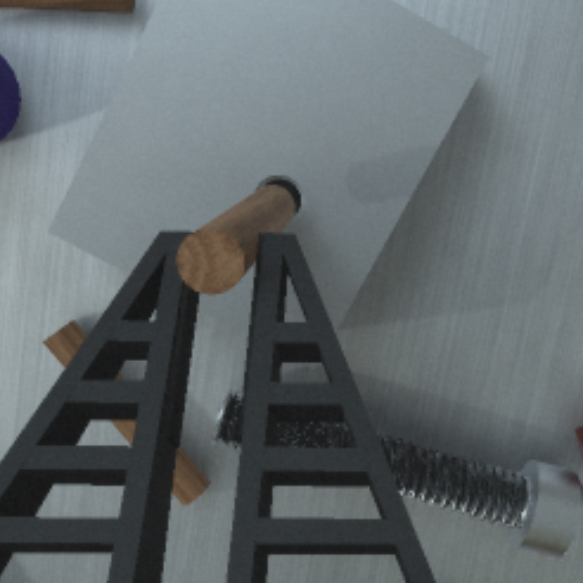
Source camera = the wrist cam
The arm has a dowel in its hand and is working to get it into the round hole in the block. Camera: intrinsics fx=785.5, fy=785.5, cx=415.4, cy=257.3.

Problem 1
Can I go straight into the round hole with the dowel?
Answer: Yes. It's lined up and straight, so push it straight in.
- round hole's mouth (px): (279, 200)
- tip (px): (272, 207)
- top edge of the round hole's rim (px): (278, 179)
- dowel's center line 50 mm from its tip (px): (225, 248)
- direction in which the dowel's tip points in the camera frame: [-0.03, -0.20, 0.98]
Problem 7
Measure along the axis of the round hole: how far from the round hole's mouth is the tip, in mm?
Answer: Can't tell exactly when looking along the axis: roughly 1 to 20 mm. A side view would settle it.
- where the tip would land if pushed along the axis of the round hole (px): (279, 201)
